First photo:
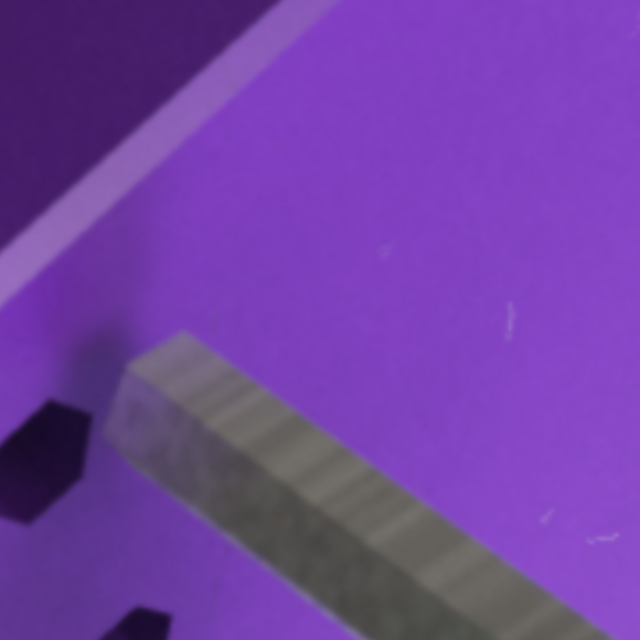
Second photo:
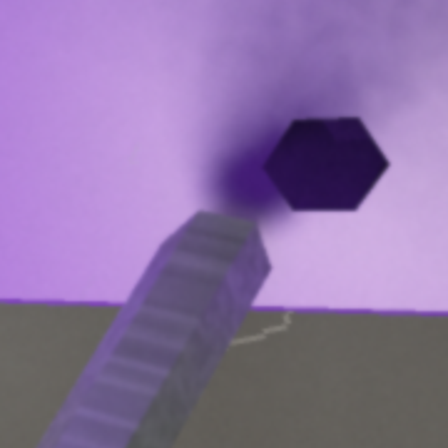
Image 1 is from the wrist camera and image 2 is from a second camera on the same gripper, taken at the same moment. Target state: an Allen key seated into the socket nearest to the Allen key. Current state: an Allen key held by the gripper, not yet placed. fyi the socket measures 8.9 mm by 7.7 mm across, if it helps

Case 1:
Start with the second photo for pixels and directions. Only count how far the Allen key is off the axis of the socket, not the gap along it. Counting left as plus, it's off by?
3.4 mm
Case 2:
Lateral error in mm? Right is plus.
-3.4 mm
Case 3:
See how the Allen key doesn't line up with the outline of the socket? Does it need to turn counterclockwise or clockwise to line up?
counterclockwise
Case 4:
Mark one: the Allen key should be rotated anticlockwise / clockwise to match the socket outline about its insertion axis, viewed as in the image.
anticlockwise
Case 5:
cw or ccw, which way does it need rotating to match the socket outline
ccw
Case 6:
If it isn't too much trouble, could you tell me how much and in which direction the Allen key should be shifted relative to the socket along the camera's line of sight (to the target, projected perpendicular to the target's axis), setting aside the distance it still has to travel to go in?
6.4 mm toward the camera
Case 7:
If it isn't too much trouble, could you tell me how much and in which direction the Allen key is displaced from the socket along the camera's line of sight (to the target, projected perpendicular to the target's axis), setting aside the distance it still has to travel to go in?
6.4 mm away from the camera
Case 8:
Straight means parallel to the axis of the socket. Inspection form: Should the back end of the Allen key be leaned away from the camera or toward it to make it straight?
The back end should be leaned 2° toward the camera.
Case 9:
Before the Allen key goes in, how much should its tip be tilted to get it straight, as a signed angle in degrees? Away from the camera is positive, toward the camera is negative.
+2°
